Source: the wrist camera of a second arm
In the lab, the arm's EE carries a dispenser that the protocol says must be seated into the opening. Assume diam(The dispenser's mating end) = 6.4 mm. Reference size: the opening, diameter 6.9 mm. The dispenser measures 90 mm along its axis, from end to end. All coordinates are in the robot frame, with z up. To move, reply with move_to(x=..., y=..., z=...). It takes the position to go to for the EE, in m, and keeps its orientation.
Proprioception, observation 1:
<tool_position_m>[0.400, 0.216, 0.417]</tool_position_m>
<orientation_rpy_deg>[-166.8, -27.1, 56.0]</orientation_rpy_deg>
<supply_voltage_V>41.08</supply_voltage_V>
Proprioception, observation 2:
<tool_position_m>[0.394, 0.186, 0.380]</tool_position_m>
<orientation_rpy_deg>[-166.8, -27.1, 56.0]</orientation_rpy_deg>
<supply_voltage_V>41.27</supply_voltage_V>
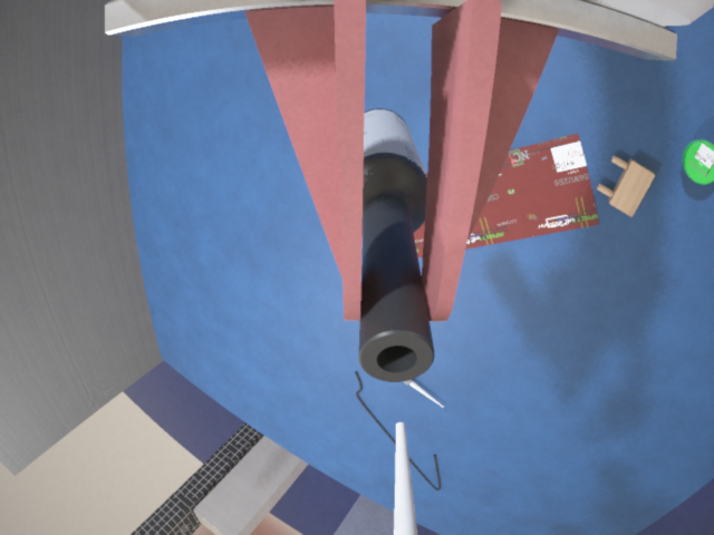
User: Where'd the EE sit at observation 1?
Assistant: [0.400, 0.216, 0.417]
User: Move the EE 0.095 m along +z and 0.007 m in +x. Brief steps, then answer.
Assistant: Now at [0.394, 0.186, 0.380]
Move by [0.007, 0.000, 0.095]
x: 0.394 + 0.007 = 0.401
y: 0.186 + 0.000 = 0.186
z: 0.380 + 0.095 = 0.475
Answer: move_to(x=0.401, y=0.186, z=0.475)
